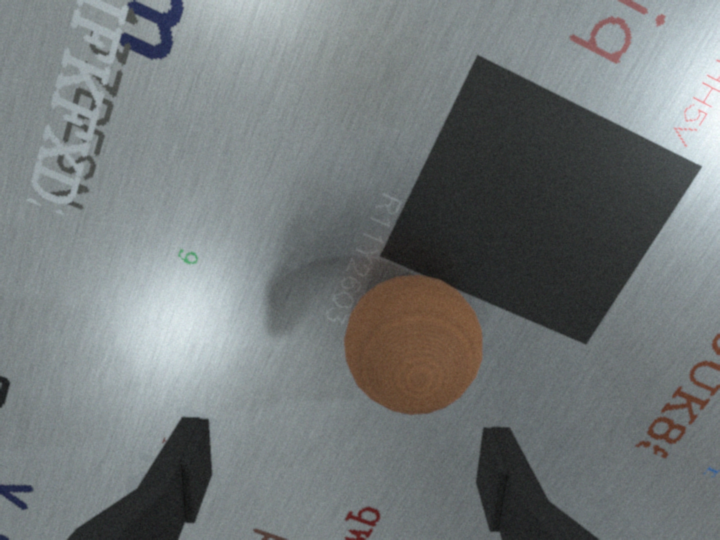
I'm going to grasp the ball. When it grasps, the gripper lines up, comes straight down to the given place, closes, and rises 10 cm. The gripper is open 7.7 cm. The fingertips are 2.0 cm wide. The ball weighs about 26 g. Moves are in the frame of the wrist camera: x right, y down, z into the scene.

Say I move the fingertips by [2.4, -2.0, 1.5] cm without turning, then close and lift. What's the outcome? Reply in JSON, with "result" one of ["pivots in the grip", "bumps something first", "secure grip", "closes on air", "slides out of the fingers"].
{"result": "secure grip"}

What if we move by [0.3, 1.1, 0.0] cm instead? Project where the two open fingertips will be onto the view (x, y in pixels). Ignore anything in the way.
[220, 483] and [488, 491]

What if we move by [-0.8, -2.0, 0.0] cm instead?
[185, 375] and [452, 384]
